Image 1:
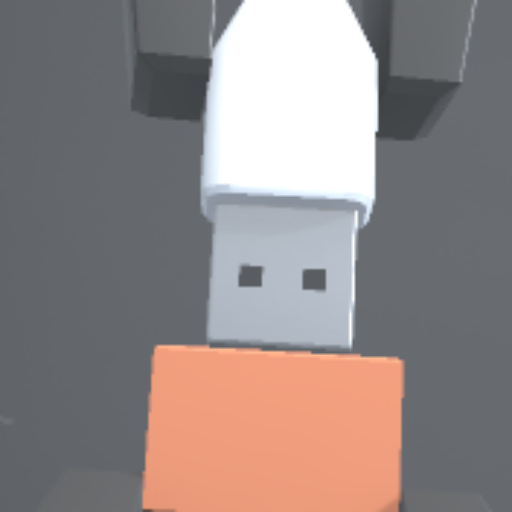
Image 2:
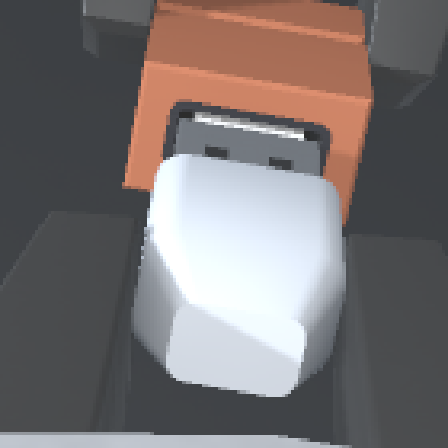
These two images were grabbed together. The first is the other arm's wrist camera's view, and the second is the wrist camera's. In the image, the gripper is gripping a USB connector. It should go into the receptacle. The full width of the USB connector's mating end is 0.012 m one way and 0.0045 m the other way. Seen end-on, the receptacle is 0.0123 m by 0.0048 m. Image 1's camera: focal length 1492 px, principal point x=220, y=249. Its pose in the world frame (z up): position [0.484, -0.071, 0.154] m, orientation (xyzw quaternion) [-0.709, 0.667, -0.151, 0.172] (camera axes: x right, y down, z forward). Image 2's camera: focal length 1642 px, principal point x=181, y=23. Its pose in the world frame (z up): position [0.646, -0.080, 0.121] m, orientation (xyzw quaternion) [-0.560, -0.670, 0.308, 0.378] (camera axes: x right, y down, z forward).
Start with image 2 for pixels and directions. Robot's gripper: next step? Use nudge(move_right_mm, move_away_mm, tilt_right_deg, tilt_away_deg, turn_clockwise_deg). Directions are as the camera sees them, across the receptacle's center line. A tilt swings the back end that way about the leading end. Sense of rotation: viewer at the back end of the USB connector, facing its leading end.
nudge(0.1, 0.0, 0, 0, 0)

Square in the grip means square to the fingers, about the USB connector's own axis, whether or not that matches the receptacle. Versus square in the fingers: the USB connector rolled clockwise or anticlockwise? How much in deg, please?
6 degrees clockwise
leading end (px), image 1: x=278, y=351
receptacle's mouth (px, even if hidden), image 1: x=276, y=366
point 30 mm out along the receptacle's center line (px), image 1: x=294, y=32
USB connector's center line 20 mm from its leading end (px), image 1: x=290, y=125
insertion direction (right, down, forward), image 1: [-0.06, 0.96, -0.28]
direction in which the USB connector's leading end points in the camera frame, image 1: [-0.06, 0.96, -0.28]
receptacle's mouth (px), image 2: x=246, y=146
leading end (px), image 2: x=245, y=152
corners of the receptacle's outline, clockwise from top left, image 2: x=180, y=108, x=322, y=133, x=311, y=183, x=171, y=159
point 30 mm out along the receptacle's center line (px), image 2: x=237, y=333
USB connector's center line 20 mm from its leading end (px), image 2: x=239, y=269
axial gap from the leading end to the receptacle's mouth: 1.3 mm
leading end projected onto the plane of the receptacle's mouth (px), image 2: x=245, y=146
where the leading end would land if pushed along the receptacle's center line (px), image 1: x=277, y=366

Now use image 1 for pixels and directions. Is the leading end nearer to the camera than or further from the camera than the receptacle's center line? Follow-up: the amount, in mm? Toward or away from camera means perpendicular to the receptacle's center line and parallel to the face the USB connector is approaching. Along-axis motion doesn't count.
0.0 mm
